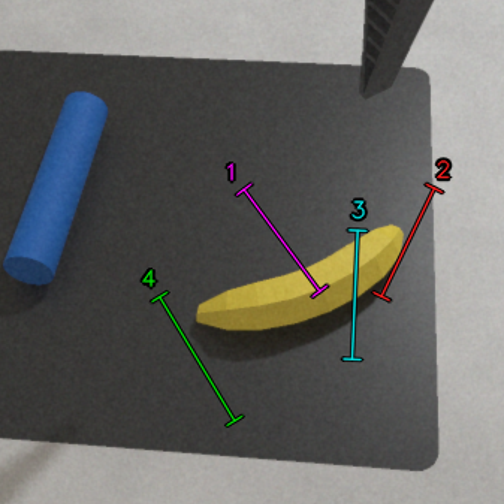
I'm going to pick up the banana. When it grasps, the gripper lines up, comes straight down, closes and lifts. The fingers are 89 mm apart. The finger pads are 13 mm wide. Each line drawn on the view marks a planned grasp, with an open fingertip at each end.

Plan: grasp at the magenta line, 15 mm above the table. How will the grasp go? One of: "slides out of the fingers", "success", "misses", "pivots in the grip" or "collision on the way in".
collision on the way in
